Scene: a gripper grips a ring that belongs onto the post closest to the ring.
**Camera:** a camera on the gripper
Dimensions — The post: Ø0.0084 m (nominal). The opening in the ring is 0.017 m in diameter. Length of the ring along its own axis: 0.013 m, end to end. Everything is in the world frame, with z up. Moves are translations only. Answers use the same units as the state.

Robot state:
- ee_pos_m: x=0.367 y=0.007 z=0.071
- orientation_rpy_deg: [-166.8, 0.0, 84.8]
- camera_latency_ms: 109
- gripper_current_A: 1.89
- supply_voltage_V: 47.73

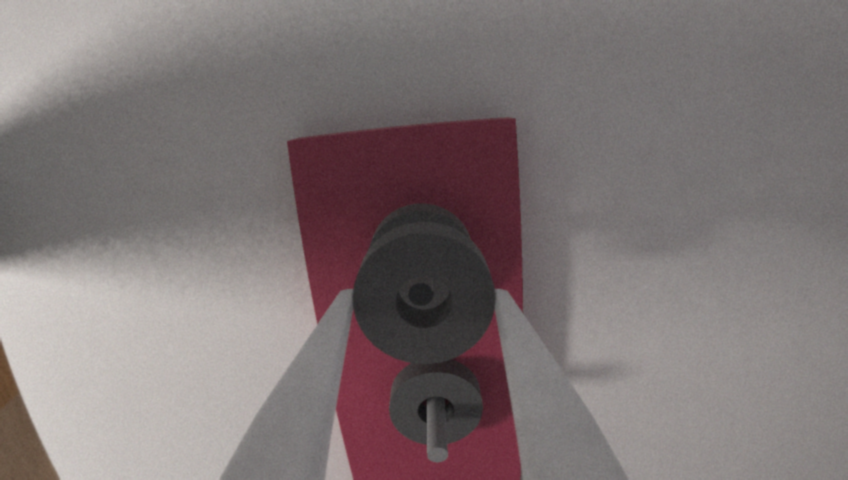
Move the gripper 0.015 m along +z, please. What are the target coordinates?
x=0.367 y=0.007 z=0.086
